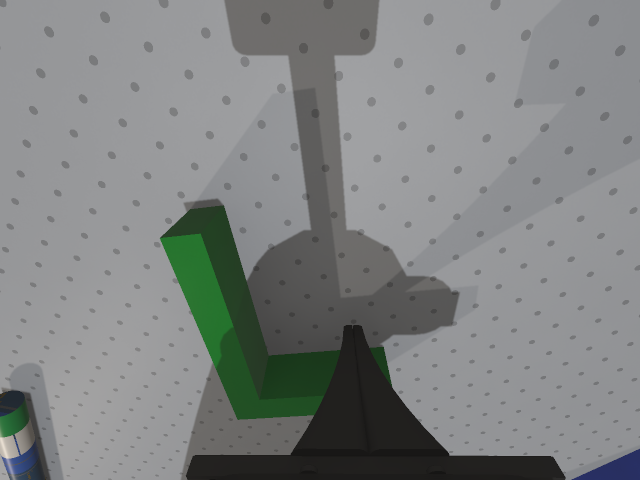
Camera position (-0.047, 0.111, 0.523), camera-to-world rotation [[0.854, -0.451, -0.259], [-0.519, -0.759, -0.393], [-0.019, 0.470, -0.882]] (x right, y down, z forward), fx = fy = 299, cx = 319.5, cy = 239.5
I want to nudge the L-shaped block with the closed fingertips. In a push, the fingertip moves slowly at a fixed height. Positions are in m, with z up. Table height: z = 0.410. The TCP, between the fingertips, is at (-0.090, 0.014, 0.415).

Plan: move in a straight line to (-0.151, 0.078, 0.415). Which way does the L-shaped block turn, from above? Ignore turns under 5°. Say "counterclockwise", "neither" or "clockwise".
counterclockwise
